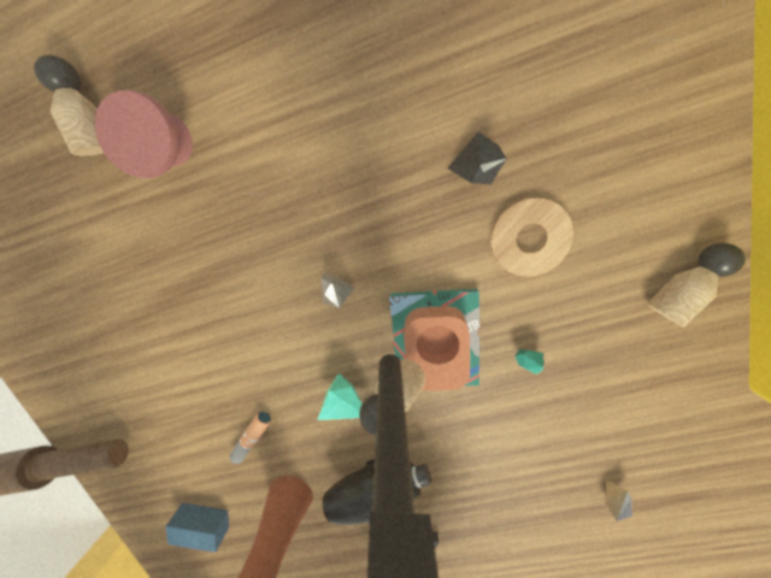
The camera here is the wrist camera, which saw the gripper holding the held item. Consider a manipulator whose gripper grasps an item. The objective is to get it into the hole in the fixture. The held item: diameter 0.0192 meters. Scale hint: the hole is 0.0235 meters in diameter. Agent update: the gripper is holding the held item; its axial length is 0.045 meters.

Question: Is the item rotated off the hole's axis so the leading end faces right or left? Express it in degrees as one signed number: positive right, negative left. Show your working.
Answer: Leading end at (408, 375)
30 mm back along its center line: (384, 406)
If it were straight, that would be at (406, 413)
The difference has a component of 22.0 px left
At about 2.24 px/mm, that's 22.0 / 2.24 = 9.8 mm
Its back end leans asin(9.8 / 30) = 19° that way, so its leading end points right
Final answer: 19
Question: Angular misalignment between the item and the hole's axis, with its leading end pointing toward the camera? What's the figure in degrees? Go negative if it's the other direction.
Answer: -4
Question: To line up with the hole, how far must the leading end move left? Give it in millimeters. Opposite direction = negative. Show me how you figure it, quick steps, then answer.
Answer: Leading end at (408, 375), hole at (438, 345)
Gap along the axis ≈ 12.6 mm
Pushed straight in, it lands at (408, 363)
Its miss has a component of 29.7 px left
Scale that way ≈ 1.82 px/mm
Offset = 29.7 / 1.82 = 16.3 mm
Final answer: -16.3
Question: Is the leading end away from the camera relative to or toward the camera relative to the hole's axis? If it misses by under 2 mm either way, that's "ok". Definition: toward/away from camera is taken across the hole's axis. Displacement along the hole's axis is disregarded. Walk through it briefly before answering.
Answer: Leading end at (408, 375), hole at (438, 345)
Gap along the axis ≈ 12.6 mm
Pushed straight in, it lands at (408, 363)
Its miss has a component of 17.0 px away from the camera
Scale that way ≈ 1.61 px/mm
Offset = 17.0 / 1.61 = 10.6 mm
Final answer: Away
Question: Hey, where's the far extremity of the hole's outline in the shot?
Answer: (438, 364)
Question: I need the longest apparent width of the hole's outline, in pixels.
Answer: 43 px
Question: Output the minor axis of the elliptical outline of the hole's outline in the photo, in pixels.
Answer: 38 px
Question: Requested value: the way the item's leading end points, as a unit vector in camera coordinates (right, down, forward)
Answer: [0.41, -0.24, 0.88]
